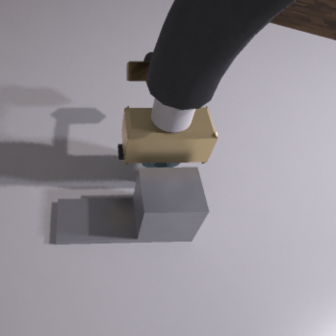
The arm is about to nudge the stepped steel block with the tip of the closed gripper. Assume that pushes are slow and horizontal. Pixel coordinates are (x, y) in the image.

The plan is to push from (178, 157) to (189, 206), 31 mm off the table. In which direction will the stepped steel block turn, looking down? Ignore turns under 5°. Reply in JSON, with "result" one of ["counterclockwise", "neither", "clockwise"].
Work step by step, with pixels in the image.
In the image, it goes mostly down.
The center of mass is at (154, 208).
The push's line passes right of the center of mass.
Pushing down, right of the center of mass, turns it clockwise.
Answer: {"result": "clockwise"}
